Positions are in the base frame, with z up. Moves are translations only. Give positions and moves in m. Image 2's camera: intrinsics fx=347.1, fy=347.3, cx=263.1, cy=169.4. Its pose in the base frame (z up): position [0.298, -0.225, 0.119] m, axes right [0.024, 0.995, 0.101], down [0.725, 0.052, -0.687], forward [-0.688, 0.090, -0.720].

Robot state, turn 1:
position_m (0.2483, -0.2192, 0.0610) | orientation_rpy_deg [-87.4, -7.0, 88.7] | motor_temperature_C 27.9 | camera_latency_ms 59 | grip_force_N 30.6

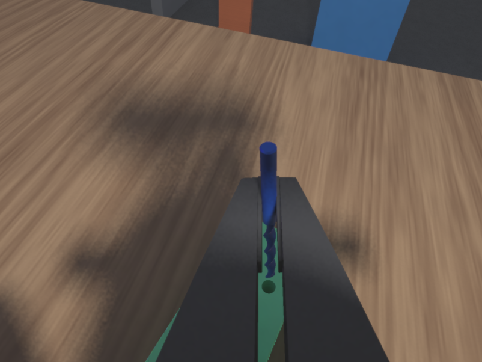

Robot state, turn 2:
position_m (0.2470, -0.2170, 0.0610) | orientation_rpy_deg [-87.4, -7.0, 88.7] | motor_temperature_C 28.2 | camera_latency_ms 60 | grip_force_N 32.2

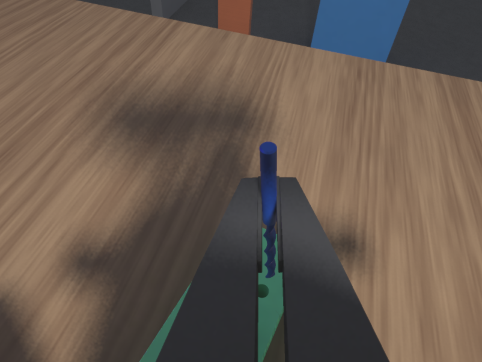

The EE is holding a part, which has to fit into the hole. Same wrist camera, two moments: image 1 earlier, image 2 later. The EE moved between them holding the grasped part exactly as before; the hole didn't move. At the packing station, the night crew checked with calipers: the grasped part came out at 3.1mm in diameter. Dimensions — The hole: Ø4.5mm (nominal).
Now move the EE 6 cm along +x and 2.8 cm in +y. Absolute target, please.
(0.3070, -0.1890, 0.0610)

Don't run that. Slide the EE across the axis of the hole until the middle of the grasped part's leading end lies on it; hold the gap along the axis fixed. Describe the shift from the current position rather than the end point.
(-0.0005, -0.0013, 0.0000)

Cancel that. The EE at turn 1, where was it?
(0.2483, -0.2192, 0.0610)
